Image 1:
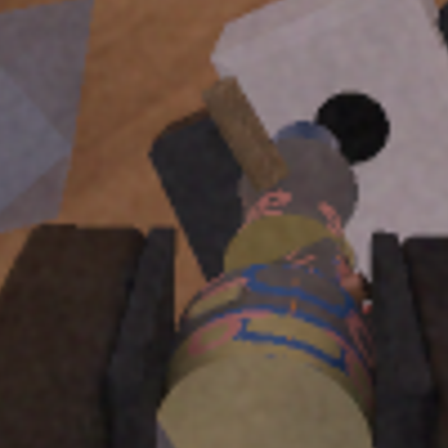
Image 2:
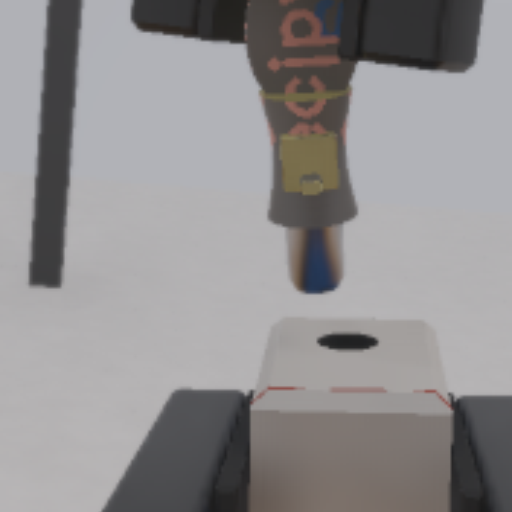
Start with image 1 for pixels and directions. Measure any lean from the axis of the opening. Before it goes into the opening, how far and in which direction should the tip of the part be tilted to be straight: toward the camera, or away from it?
9° away from the camera
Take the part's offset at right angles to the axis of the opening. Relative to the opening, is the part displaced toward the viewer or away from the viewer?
Away from the viewer
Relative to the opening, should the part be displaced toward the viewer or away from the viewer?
Toward the viewer
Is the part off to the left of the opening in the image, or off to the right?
It's off to the left.
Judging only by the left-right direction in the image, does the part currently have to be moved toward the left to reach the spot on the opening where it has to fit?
No
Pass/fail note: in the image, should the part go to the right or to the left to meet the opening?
To the right
